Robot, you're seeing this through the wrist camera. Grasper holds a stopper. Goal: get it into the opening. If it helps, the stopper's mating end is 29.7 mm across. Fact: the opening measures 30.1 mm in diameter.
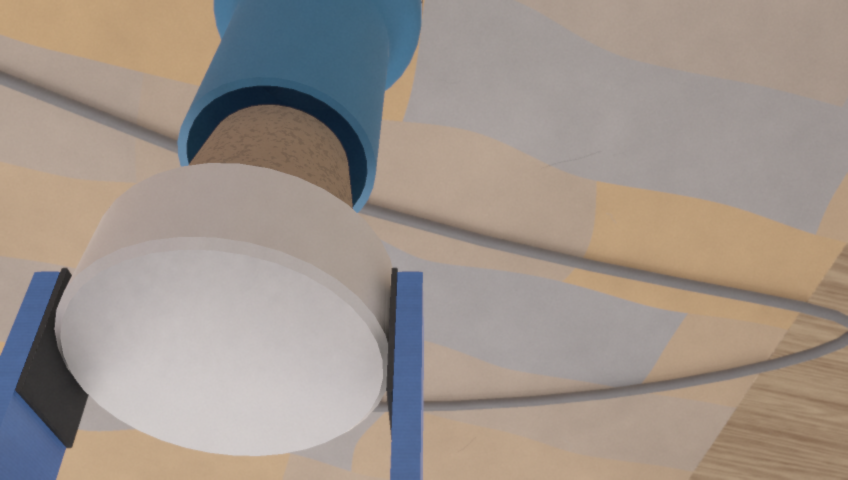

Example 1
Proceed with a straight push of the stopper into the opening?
Yes. It's lined up and straight, so push it straight in.
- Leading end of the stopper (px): (278, 165)
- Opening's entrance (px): (277, 164)
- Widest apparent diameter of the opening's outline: 183 px
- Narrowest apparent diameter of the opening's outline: 142 px
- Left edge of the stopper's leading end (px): (208, 145)
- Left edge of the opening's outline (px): (187, 138)
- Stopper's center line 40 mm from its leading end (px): (230, 347)
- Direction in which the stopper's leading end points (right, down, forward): [0.00, -0.66, 0.75]
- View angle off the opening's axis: 37.3°
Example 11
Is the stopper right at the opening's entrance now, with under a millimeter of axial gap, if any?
Yes
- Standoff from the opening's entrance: 0.2 mm
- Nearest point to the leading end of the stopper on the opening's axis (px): (277, 165)
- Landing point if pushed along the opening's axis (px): (278, 164)
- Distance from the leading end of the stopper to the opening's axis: 0.1 mm
